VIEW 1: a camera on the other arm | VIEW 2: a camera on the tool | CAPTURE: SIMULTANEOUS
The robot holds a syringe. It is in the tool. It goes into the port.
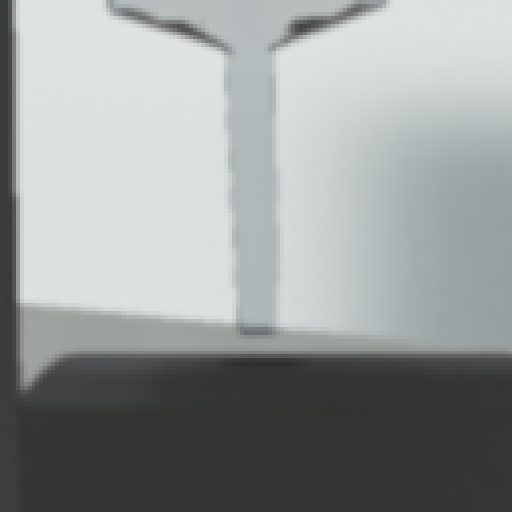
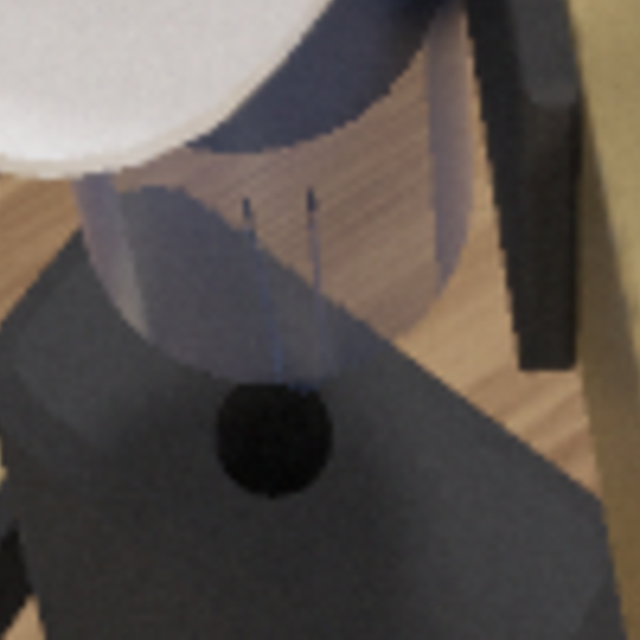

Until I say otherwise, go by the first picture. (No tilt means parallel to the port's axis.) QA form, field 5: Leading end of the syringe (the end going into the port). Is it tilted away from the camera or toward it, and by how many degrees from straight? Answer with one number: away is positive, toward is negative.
2°
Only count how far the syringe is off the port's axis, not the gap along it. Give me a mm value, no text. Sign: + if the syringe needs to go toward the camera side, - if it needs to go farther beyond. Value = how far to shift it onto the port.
4
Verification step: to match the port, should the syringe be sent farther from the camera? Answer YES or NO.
NO
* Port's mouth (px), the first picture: (264, 361)
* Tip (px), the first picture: (257, 332)
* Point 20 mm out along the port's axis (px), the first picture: (263, 88)
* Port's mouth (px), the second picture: (273, 434)
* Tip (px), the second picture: (302, 365)
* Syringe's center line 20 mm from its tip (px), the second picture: (280, 215)
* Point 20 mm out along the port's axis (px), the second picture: (263, 287)
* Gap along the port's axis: 2 mm
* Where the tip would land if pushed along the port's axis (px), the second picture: (303, 378)
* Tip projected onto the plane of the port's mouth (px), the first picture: (258, 356)
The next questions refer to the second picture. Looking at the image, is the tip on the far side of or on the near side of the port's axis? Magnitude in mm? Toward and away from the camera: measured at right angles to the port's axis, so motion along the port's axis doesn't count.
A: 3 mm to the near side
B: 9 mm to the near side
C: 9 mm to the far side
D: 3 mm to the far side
D
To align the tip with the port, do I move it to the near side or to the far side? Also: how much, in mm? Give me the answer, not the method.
3 mm to the near side
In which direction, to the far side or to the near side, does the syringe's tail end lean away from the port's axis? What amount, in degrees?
0 degrees
